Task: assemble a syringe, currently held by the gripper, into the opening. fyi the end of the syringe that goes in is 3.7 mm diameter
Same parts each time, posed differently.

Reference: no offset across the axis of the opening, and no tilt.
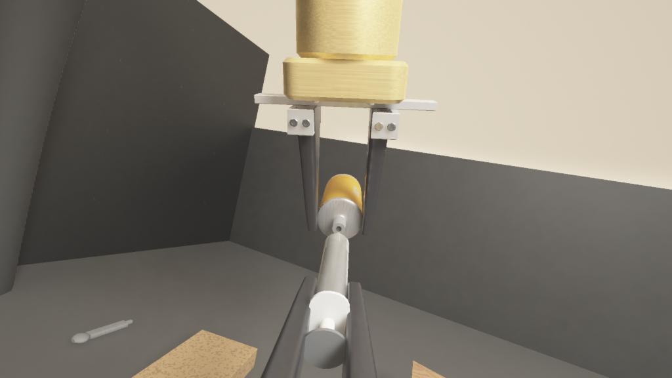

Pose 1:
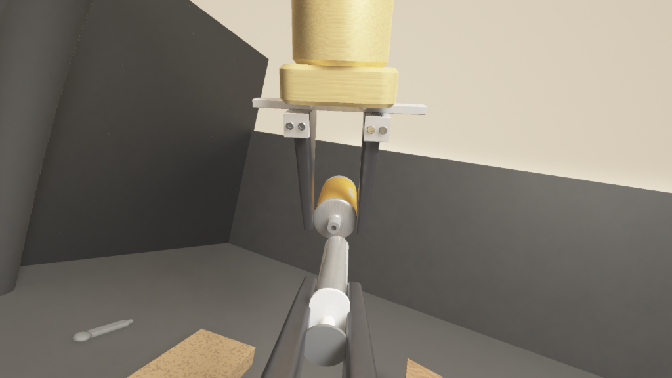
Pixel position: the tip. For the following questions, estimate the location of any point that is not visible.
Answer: (337,237)

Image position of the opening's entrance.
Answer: (333,228)

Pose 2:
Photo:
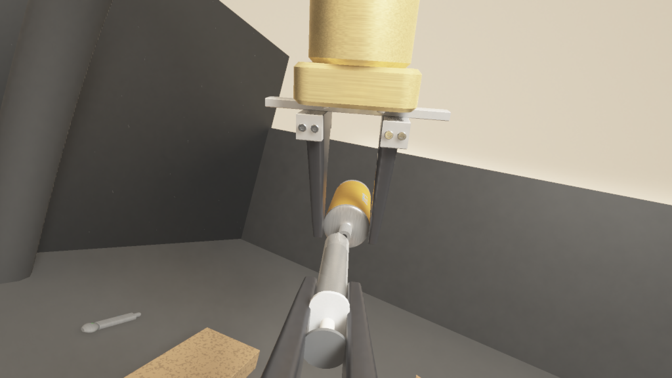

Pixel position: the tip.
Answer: (338,234)

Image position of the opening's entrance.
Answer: (344,236)

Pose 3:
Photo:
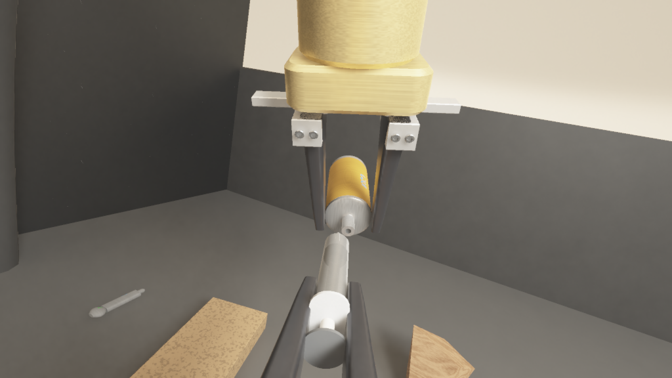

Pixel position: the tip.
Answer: (338,234)

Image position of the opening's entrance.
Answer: (348,231)
